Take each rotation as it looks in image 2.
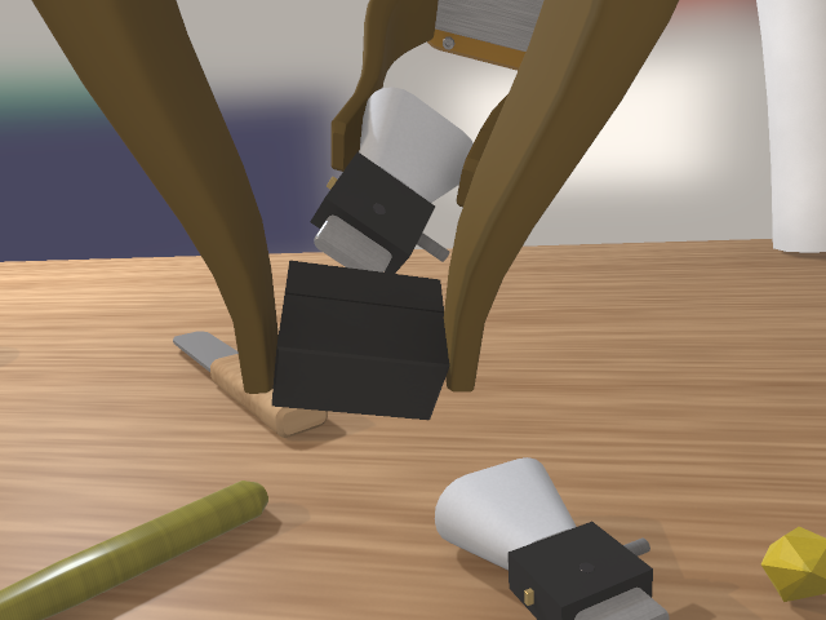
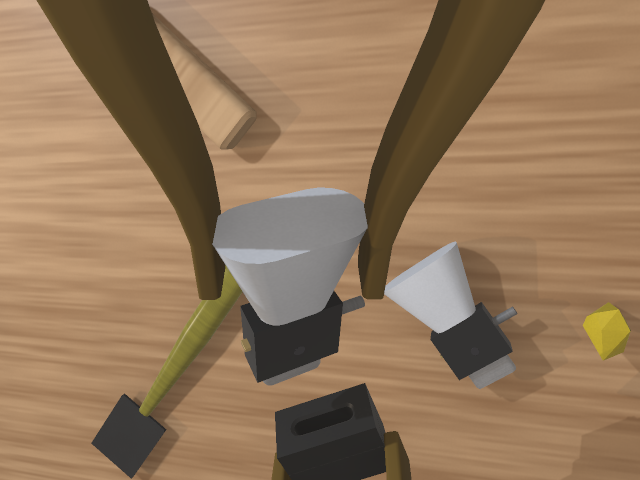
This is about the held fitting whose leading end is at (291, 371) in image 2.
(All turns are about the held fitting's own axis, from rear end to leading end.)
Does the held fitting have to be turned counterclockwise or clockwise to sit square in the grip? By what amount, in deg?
Clockwise, 24 degrees
